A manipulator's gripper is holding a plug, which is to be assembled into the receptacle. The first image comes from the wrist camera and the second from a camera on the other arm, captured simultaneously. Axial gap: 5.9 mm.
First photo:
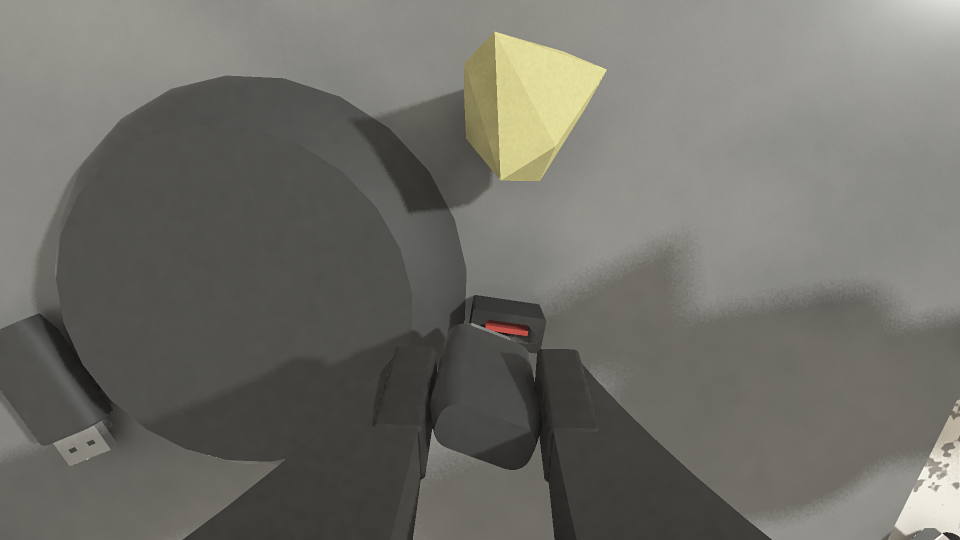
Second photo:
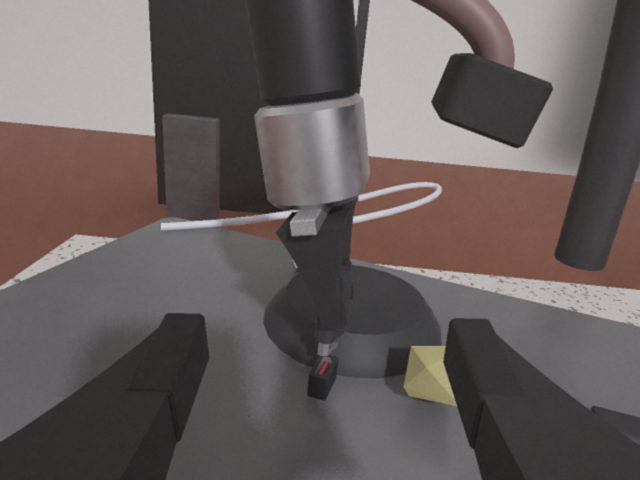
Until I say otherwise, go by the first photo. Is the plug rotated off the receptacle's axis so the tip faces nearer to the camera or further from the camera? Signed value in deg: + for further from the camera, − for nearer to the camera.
0
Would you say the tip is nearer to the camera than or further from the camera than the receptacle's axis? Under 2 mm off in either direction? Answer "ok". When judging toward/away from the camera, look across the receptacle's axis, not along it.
ok
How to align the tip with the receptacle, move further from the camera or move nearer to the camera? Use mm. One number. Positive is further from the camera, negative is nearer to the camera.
1
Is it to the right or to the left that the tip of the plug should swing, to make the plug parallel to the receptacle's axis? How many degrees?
left, 1°
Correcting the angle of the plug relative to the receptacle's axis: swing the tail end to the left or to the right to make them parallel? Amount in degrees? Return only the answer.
right, 1°
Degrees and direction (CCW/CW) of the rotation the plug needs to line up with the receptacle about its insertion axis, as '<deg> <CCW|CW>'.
13 CCW
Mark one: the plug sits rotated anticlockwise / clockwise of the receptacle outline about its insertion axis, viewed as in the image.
clockwise
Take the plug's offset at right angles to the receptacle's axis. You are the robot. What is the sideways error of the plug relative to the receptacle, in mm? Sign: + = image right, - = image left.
-5 mm
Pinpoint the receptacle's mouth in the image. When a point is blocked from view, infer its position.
(507, 331)
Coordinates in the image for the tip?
(486, 337)
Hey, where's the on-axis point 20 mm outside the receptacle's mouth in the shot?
(512, 365)
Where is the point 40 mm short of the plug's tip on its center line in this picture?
(485, 427)
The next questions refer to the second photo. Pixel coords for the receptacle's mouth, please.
(324, 365)
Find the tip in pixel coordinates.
(328, 349)
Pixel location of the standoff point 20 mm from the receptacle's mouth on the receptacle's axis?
(327, 331)
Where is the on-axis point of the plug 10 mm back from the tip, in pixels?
(330, 332)
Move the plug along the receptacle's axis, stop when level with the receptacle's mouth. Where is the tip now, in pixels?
(327, 359)
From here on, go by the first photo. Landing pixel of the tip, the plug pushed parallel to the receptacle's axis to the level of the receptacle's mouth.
(486, 328)
